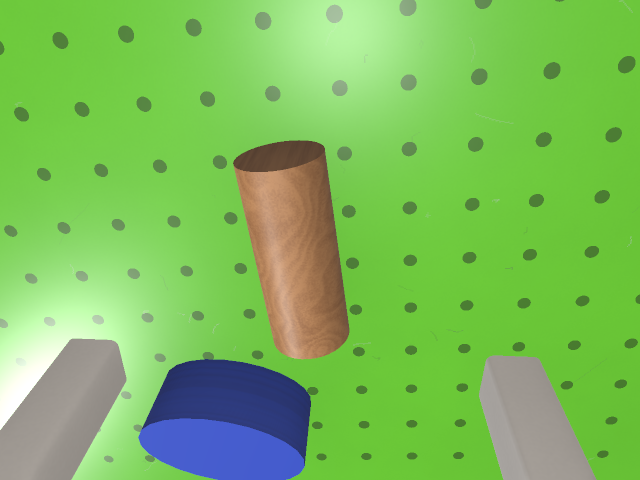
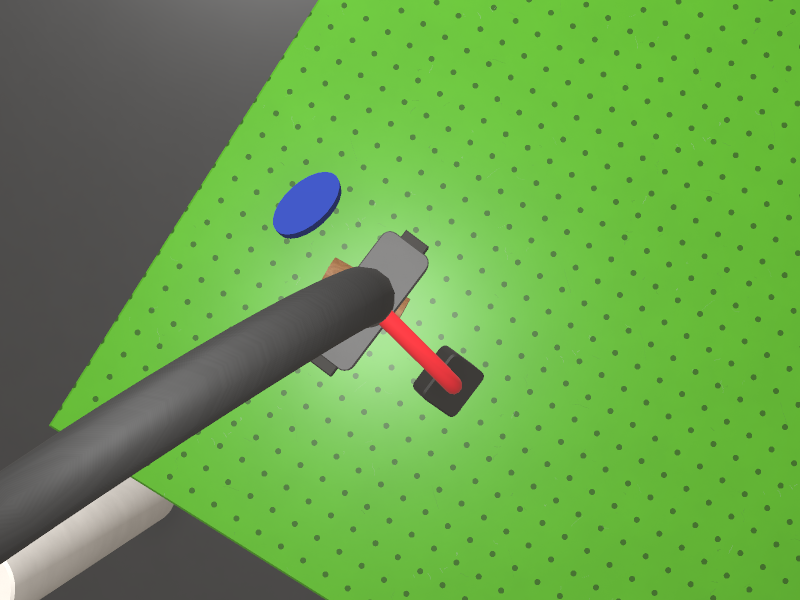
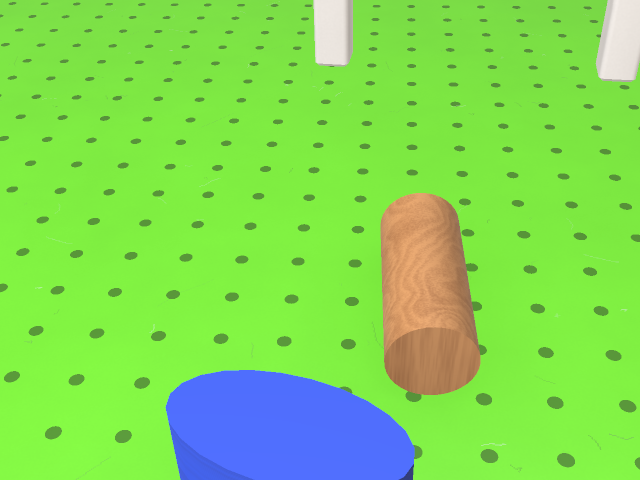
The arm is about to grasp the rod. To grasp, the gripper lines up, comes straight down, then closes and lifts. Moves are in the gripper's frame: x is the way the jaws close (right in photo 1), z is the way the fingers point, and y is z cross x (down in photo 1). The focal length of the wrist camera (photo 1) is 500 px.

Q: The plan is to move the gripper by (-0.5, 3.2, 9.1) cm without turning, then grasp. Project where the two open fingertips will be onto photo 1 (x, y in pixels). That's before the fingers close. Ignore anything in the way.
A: (214, 269) and (407, 275)

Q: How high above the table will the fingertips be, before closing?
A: 0.8 cm

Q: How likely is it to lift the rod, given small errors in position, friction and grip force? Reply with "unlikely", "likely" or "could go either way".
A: likely

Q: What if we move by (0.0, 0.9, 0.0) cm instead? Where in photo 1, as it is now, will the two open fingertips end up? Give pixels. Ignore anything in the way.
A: (131, 389) and (475, 404)
